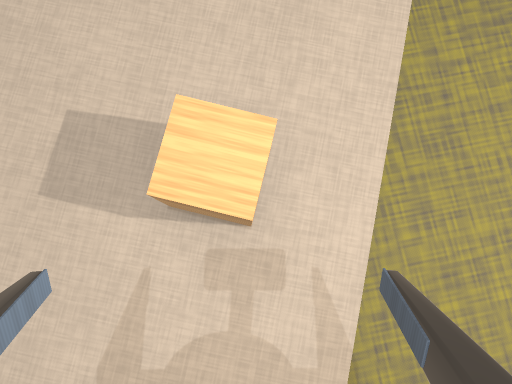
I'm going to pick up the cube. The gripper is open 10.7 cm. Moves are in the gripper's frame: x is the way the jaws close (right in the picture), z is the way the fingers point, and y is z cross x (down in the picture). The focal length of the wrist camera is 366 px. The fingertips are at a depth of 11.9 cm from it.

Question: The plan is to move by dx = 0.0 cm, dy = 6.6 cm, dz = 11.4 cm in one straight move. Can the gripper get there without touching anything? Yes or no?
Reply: Yes

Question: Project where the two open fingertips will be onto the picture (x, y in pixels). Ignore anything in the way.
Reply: (153, 262) and (311, 262)

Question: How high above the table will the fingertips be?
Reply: 1.2 cm

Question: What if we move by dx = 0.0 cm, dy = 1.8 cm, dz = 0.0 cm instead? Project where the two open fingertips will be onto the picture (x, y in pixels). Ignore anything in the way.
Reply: (60, 325) and (373, 323)
